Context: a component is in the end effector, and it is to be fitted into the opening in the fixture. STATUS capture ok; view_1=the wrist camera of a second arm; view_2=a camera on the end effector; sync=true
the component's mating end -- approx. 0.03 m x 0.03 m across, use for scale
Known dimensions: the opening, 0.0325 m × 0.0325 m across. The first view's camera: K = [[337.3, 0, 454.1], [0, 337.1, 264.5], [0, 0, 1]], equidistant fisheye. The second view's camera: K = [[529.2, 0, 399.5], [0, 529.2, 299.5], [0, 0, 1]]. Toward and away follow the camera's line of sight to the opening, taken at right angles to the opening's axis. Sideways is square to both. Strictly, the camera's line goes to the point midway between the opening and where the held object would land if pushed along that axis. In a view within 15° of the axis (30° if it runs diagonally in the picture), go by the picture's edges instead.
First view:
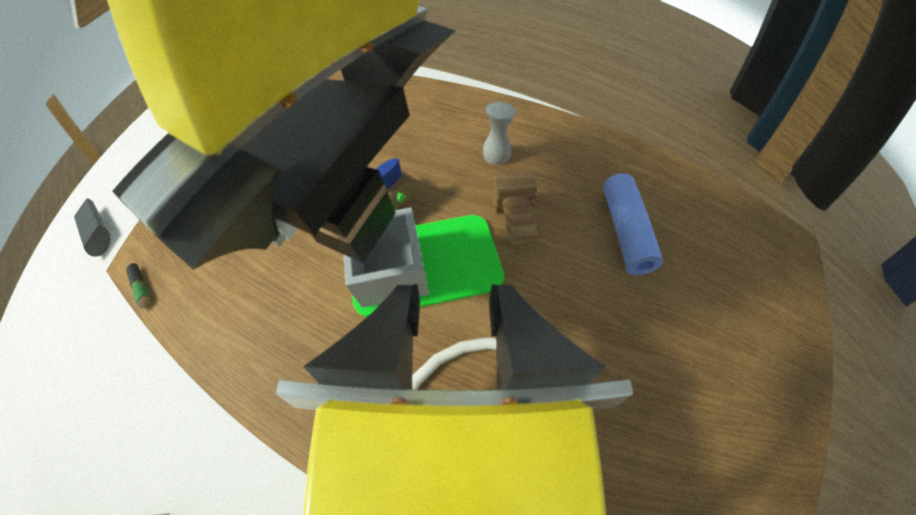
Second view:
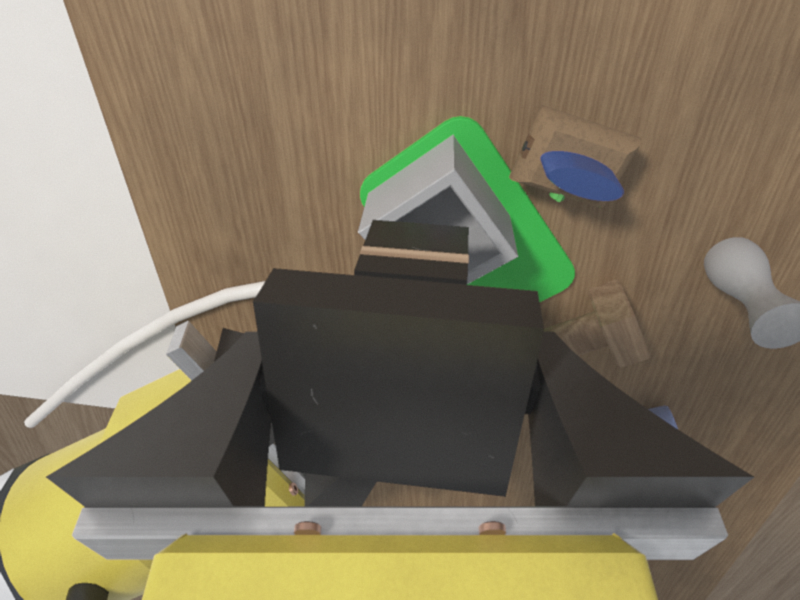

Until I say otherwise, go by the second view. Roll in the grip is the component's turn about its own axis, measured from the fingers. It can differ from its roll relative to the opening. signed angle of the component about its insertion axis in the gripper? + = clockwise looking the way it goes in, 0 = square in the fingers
+2°
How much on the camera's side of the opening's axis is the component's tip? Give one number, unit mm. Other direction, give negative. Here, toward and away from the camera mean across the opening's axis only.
5
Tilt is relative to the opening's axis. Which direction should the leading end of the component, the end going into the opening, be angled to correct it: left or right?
left
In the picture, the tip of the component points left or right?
right
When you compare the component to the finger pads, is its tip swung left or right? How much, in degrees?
7° right
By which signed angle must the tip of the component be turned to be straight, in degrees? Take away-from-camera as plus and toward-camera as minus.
-3°
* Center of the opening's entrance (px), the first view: [379, 243]
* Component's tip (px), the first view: [356, 229]
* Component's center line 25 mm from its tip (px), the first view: [338, 198]
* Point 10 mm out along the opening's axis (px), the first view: [375, 233]
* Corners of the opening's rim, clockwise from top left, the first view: [349, 226], [404, 214], [413, 263], [353, 275]
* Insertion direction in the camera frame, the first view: [0.02, 0.48, 0.88]
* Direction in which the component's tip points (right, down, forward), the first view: [0.09, 0.46, 0.89]
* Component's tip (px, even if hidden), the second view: [418, 262]
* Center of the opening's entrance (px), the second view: [438, 245]
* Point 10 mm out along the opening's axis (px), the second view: [438, 260]
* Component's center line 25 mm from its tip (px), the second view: [410, 305]
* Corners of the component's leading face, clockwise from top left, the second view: [375, 219], [466, 226], [458, 302], [375, 294]
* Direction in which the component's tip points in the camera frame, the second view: [0.12, -0.56, 0.82]
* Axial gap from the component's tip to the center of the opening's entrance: 20 mm
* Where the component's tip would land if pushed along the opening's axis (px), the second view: [420, 232]
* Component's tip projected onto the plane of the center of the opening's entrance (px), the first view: [366, 249]
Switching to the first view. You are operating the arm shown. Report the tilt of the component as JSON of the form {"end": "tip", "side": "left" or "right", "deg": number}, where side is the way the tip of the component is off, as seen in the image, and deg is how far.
{"end": "tip", "side": "right", "deg": 4}
